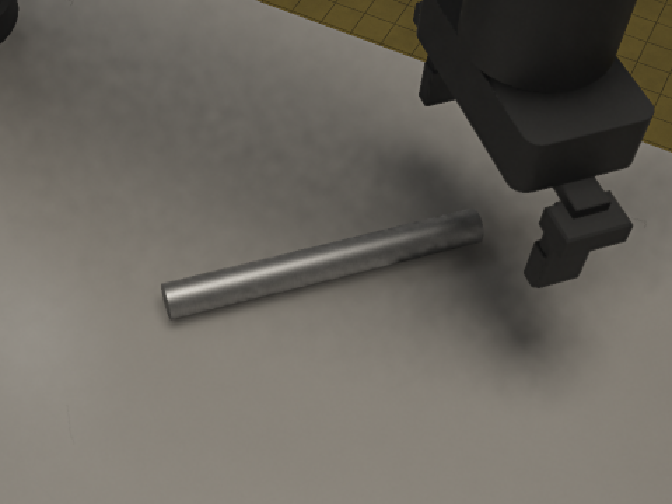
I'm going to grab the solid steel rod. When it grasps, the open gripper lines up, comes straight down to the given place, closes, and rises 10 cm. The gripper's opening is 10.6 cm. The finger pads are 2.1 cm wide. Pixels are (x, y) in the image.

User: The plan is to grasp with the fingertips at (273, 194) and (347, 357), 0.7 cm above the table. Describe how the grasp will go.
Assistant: It's held firmly, and lifts cleanly.
